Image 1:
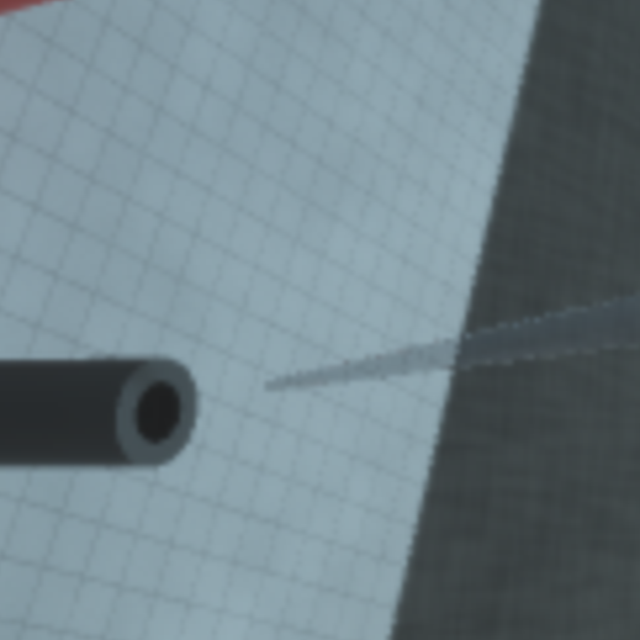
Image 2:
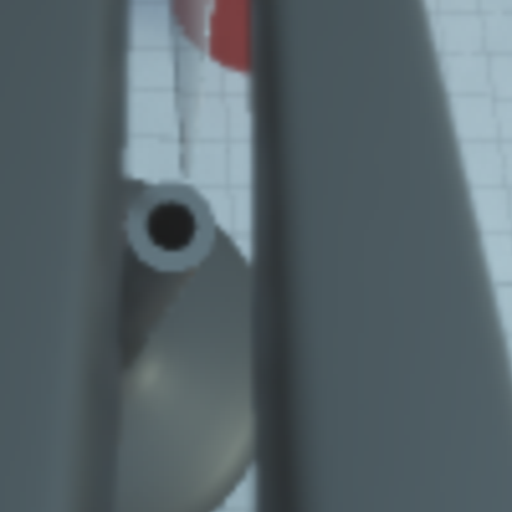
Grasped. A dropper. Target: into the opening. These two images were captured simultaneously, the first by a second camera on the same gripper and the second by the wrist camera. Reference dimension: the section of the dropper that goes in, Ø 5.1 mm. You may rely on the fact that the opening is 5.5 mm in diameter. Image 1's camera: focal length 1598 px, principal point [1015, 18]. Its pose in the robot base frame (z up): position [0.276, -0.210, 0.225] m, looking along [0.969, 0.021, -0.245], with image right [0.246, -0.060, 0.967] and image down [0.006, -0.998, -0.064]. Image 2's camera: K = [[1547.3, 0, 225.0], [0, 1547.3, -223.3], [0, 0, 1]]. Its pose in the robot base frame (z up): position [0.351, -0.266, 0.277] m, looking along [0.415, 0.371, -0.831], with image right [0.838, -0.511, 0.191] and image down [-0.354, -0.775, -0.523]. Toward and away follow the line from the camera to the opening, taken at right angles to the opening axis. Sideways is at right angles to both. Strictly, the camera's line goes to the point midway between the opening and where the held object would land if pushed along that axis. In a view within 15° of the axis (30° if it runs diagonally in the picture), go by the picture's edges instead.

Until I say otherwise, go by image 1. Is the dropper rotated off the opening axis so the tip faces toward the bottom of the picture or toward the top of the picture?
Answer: Down
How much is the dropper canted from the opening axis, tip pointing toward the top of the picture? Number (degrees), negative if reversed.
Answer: -7.2
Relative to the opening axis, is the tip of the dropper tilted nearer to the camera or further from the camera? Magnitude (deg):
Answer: Further, 7.8 deg
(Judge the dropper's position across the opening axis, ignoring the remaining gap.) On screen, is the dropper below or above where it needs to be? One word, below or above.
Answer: above
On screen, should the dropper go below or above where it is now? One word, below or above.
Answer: below
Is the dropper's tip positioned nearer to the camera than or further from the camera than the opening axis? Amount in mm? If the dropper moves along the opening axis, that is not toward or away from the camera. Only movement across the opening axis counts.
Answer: Further, 0.7 mm
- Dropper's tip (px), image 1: [267, 386]
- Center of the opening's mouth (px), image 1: [158, 412]
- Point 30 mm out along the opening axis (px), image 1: [446, 411]
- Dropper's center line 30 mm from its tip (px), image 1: [536, 338]
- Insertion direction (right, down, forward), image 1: [-0.97, 0.06, 0.24]
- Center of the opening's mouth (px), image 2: [171, 225]
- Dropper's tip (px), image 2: [188, 174]
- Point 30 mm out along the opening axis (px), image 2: [223, 134]
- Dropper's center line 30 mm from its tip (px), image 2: [189, 41]
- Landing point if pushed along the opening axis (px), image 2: [171, 204]
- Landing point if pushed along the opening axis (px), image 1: [167, 387]
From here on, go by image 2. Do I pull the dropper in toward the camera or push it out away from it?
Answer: Pull it in toward the camera, 2.0 mm.
